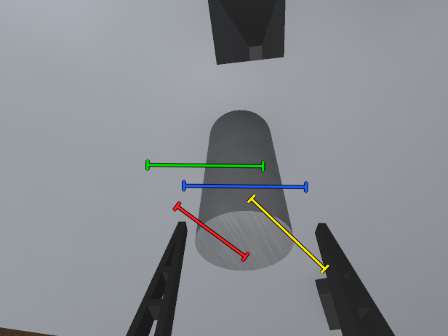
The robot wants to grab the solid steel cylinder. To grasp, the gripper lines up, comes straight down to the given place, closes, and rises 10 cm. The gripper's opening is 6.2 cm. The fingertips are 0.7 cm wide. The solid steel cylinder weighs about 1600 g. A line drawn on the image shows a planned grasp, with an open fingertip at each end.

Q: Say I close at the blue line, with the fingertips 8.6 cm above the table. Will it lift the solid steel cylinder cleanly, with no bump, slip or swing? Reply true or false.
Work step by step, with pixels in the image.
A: Open fingertips: [183, 185] and [306, 187]
Way in: clear.
The fingers overlap it by 1.9 cm from their tips.
They meet a corner or a slope.
That's too steep for friction to hold.
Answer: false
